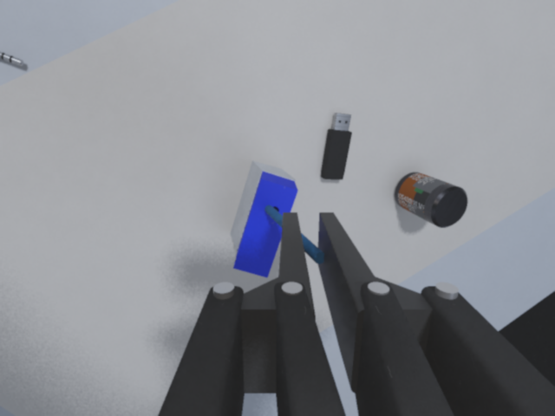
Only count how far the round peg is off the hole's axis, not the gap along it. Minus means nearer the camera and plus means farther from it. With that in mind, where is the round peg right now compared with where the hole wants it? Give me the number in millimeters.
-1.7 mm

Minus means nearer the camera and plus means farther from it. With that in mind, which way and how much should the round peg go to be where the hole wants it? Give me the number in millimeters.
+1.7 mm

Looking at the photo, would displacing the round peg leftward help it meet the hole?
No

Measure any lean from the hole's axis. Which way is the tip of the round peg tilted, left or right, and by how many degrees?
Left, 16 degrees
